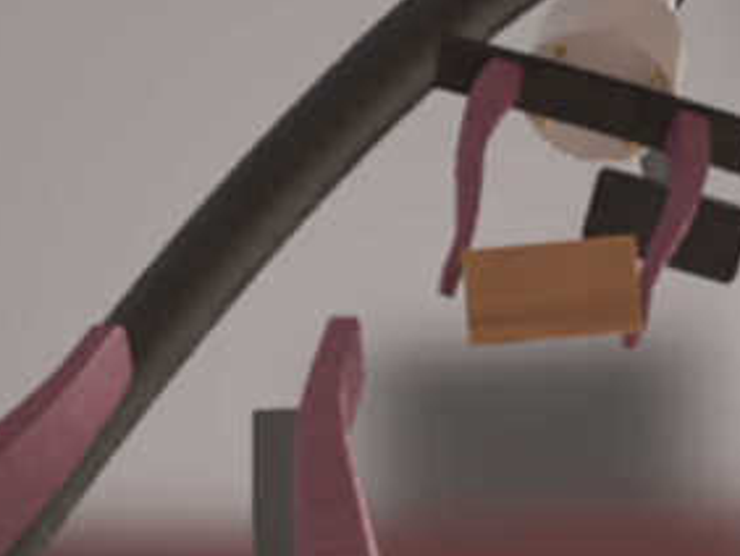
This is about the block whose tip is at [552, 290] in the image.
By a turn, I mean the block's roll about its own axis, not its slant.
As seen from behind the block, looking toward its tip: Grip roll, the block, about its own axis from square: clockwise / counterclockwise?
Clockwise
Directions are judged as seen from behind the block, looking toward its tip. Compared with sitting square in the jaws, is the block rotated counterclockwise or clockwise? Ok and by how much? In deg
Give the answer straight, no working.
Clockwise, 21 degrees
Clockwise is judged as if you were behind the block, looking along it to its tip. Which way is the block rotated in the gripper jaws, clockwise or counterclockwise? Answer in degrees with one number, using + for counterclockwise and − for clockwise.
-21
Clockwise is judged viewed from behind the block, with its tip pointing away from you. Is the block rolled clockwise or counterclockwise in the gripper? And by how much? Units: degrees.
Clockwise, 21 degrees
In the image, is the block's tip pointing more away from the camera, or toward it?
Toward
